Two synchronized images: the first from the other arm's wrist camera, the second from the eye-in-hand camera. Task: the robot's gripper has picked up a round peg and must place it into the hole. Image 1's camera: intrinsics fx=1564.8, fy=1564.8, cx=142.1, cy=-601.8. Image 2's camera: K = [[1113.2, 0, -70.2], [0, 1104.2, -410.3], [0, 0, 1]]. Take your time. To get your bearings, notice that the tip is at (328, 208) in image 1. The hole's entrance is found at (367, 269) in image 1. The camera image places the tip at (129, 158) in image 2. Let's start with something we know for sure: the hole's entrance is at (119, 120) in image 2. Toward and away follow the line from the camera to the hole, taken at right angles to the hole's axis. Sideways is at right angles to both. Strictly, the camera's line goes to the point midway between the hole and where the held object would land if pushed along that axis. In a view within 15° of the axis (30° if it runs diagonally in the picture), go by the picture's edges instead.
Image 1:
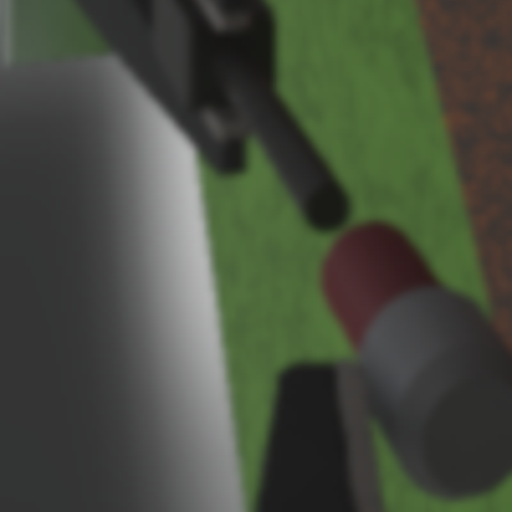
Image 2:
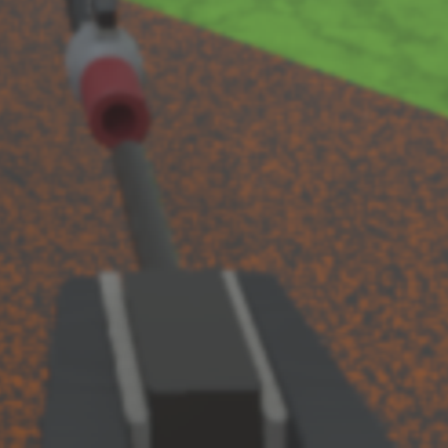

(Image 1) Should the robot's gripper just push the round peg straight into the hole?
Yes. It's lined up and straight, so push it straight in.
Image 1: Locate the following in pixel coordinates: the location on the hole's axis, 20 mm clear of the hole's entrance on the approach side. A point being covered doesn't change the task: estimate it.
(300, 166)
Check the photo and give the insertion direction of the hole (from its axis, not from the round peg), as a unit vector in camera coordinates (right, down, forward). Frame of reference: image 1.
[0.23, 0.02, -0.97]
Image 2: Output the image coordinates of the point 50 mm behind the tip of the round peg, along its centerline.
(199, 414)
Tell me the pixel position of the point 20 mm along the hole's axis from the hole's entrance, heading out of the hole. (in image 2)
(138, 191)
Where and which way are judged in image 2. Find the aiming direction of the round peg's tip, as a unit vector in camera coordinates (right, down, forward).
[0.04, -0.02, 1.00]
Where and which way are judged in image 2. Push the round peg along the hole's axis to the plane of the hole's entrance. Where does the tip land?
(119, 120)
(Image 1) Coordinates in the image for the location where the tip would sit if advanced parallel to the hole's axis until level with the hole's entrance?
(367, 269)
